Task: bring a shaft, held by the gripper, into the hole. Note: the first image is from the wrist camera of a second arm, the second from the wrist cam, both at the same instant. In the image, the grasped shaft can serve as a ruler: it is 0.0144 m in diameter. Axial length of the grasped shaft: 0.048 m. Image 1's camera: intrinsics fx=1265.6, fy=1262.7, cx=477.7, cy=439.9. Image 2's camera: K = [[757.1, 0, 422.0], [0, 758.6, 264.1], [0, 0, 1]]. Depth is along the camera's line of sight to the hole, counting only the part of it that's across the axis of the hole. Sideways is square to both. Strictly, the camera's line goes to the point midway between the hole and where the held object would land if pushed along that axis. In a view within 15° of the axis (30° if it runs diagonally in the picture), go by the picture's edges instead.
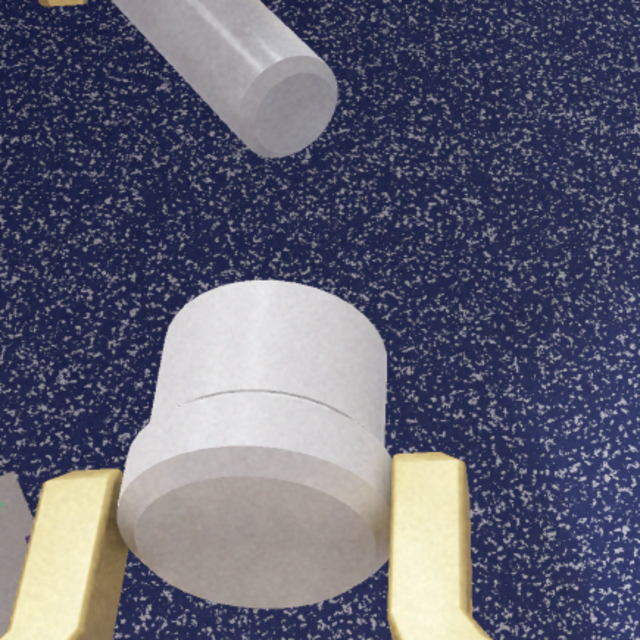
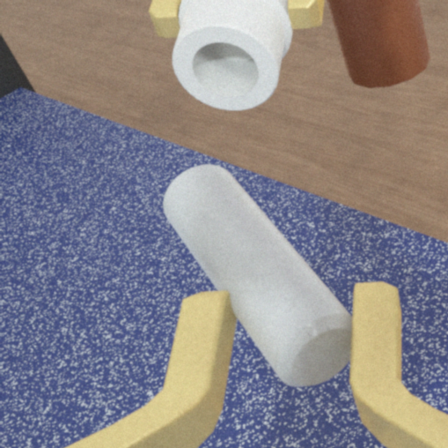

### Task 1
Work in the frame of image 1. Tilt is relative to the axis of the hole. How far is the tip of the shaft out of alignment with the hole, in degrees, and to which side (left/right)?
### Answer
34 degrees, right
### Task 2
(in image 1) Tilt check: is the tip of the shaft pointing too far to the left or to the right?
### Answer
right
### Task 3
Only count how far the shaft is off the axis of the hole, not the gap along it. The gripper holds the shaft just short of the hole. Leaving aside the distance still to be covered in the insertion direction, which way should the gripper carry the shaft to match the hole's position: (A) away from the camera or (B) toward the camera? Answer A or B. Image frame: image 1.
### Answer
A
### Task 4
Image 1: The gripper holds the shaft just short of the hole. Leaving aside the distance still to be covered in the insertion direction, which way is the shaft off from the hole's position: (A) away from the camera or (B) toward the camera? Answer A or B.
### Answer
B
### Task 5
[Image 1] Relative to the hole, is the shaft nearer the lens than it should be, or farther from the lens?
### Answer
Nearer
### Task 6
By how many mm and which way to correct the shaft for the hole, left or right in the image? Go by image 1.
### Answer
1.0 mm right
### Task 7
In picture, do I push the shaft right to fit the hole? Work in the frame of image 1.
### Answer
Yes
